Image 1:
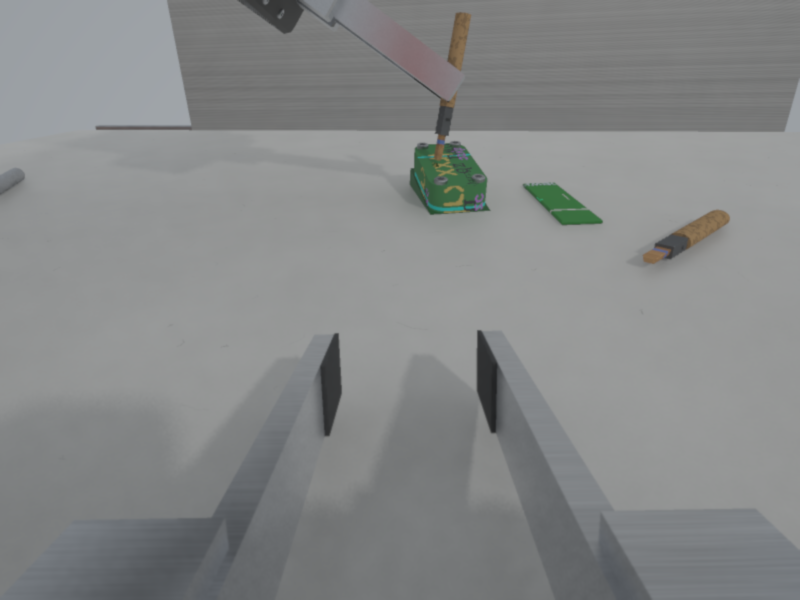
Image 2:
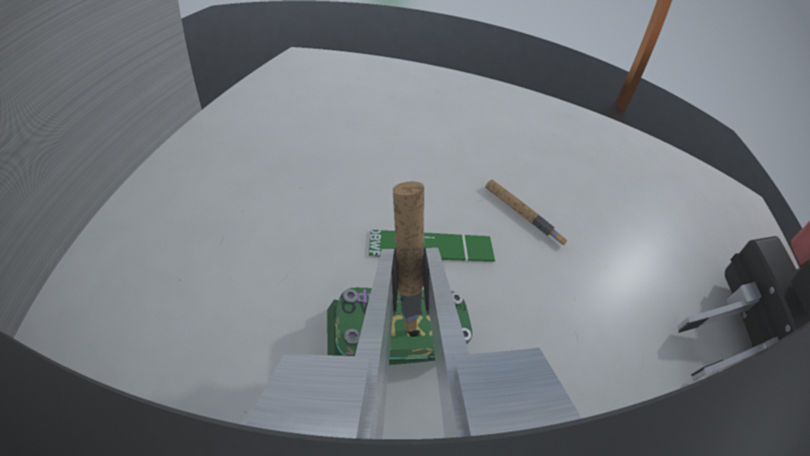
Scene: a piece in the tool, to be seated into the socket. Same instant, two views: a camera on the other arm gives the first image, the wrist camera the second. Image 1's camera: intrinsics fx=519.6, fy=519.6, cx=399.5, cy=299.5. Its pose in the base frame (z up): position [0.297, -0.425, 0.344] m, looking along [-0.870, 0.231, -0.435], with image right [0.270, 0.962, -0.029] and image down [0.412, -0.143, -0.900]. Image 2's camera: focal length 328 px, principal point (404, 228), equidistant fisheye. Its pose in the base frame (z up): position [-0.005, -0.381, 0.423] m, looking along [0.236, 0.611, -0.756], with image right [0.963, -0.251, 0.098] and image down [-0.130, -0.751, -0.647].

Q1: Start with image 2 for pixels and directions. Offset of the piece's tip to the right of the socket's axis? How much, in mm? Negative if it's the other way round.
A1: -1.8
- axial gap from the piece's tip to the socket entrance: 2.0 mm
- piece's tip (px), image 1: (437, 160)
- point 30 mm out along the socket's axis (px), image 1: (437, 108)
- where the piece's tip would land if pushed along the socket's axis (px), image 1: (436, 163)
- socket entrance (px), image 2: (414, 333)
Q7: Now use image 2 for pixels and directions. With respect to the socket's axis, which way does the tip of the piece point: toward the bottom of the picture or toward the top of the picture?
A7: down
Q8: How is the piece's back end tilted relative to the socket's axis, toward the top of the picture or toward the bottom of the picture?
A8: up
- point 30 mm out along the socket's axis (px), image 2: (437, 302)
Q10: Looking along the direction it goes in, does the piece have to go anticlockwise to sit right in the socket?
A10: No
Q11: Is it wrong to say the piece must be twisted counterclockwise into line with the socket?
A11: Yes
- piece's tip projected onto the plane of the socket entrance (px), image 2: (410, 330)
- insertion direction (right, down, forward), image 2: [-0.27, 0.64, 0.72]
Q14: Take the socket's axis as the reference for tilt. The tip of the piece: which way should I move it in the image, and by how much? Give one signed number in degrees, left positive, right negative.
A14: 17°
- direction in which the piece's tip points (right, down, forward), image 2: [0.03, 0.78, 0.62]
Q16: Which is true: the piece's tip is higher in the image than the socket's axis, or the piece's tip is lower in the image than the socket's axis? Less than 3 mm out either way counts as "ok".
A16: ok
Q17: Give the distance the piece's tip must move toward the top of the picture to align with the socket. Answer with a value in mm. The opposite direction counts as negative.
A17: -1.0
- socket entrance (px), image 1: (435, 164)
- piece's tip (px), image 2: (411, 329)
